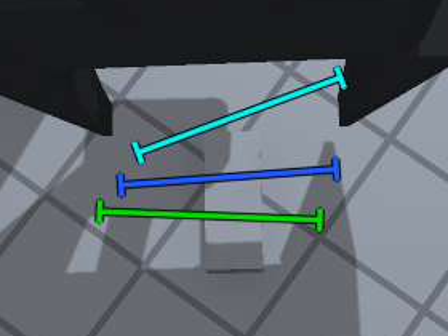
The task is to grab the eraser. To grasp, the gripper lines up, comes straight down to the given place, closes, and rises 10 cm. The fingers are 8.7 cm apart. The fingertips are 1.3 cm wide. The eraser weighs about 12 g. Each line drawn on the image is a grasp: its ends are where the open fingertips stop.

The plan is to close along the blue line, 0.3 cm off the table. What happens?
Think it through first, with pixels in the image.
Open fingertips: (120, 185) and (336, 169)
Way in: clear.
The fingers overlap it by 0.9 cm from their tips.
Width at the pads: 2.1 cm
Once gripped, the pads press on it head-on.
Weight: about 12 g
Center of mass: (233, 202), 1.1 cm horizontally from the middle of where it's gripped
The pads can hold that.
Answer: It's held firmly, and lifts cleanly.
